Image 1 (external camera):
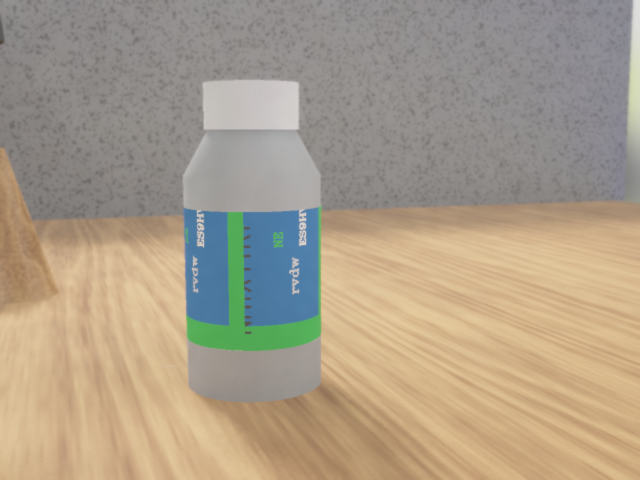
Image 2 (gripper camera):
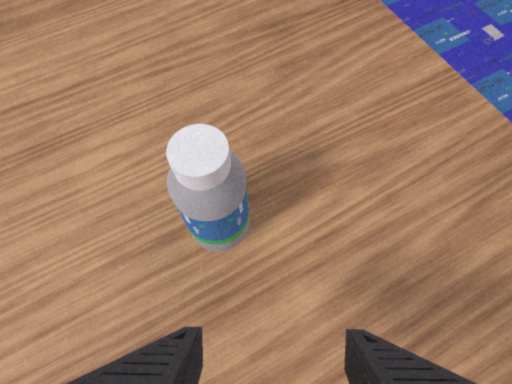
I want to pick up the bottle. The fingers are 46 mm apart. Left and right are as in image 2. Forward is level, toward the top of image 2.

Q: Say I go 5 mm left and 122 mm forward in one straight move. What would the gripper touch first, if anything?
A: Nothing
